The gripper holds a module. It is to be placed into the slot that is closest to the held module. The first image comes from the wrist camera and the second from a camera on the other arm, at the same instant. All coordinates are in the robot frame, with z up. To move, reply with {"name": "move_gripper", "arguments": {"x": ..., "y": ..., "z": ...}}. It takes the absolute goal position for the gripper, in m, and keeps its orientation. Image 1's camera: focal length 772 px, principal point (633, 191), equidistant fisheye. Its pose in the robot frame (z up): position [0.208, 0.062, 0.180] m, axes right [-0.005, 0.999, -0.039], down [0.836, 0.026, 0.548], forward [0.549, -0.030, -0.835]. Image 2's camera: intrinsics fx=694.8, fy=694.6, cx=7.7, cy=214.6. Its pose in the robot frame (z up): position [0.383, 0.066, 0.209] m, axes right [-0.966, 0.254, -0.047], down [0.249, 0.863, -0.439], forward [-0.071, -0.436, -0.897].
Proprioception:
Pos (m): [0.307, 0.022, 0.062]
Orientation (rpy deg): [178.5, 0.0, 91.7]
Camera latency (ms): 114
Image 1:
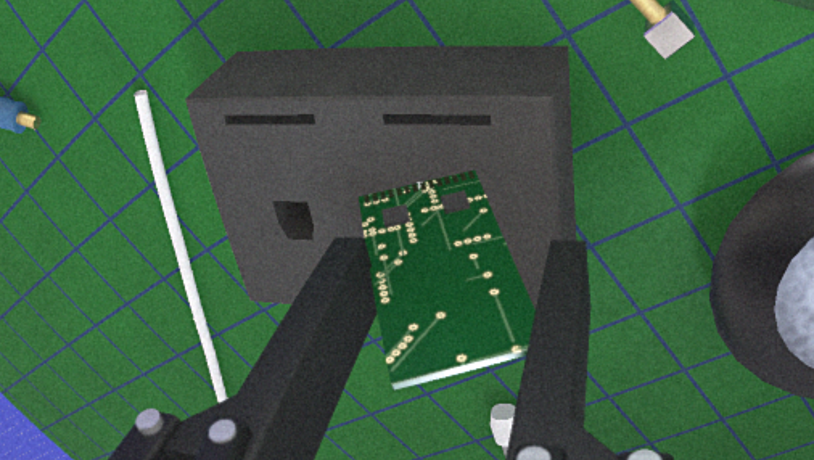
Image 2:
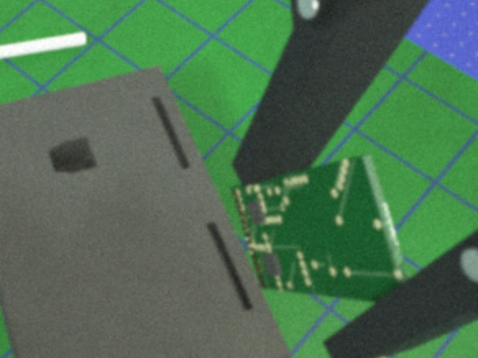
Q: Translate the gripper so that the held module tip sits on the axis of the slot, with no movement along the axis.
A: {"name": "move_gripper", "arguments": {"x": 0.304, "y": 0.020, "z": 0.062}}

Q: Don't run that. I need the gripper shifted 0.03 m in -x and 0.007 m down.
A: {"name": "move_gripper", "arguments": {"x": 0.277, "y": 0.022, "z": 0.055}}
